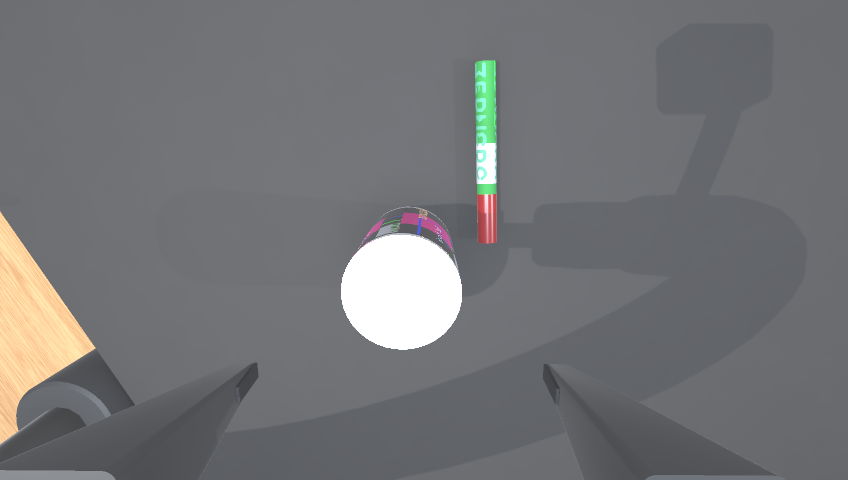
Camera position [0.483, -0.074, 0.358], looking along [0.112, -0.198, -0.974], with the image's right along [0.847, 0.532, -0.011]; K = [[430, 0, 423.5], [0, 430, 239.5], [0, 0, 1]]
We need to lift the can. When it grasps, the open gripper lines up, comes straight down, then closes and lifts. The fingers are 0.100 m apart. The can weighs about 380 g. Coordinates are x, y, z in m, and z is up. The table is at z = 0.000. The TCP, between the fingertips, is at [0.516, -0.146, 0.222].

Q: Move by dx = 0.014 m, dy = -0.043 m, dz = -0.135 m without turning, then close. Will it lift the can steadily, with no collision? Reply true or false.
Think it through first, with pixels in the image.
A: Open fingertips: [324, 324] and [471, 325]
Their height above the table: 0.087 m
Way in: clear.
The fingers overlap it by 0.023 m from their tips.
They meet a corner or a slope.
That's too steep for friction to hold.
Answer: false
